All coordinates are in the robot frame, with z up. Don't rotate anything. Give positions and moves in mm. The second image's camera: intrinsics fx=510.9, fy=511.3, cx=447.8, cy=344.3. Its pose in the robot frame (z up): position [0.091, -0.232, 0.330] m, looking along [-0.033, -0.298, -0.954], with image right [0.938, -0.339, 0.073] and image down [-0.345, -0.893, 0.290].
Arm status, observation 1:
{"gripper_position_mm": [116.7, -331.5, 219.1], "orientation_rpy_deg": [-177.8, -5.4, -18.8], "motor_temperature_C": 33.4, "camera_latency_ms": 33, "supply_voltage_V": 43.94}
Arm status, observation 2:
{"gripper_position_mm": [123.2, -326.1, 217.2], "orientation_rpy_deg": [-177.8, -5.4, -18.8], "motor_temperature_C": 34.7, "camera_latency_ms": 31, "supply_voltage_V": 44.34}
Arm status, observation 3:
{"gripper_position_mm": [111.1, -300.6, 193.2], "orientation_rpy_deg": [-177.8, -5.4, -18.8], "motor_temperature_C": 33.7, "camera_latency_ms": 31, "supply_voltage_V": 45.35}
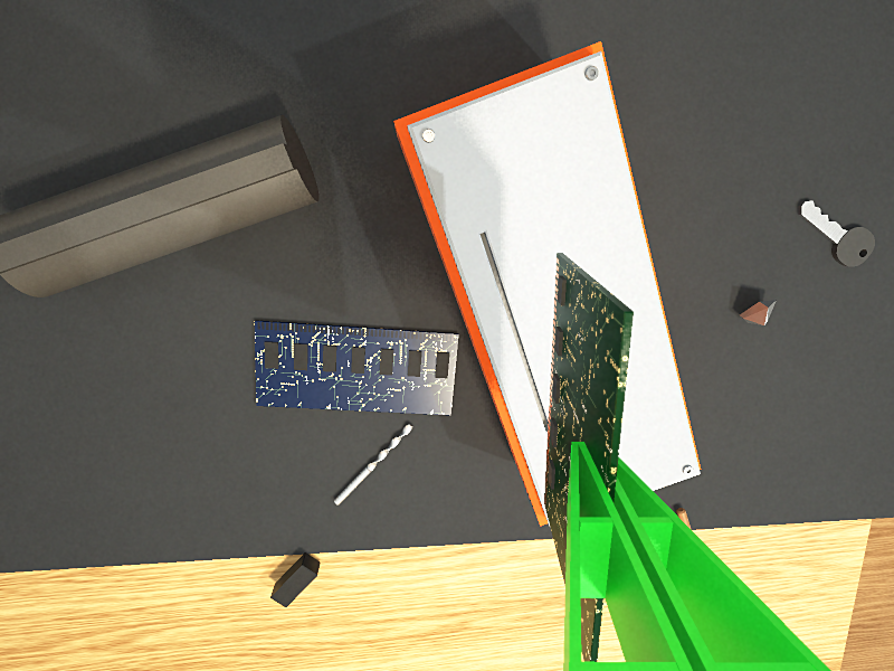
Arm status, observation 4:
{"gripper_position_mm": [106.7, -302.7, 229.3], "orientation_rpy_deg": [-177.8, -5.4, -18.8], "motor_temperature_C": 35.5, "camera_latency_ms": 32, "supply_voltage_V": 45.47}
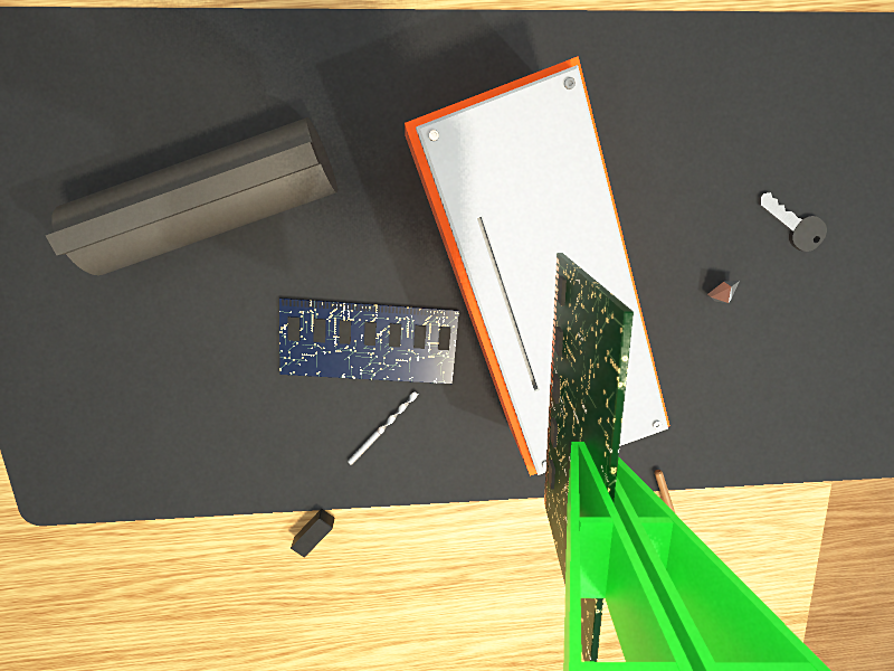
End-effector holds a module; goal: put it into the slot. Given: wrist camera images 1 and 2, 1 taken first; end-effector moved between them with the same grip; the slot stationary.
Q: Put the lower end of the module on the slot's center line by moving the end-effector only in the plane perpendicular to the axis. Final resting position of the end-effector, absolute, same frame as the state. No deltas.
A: [110.0, -295.5, 229.3]

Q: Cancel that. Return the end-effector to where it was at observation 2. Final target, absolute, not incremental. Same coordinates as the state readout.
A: [123.2, -326.1, 217.2]
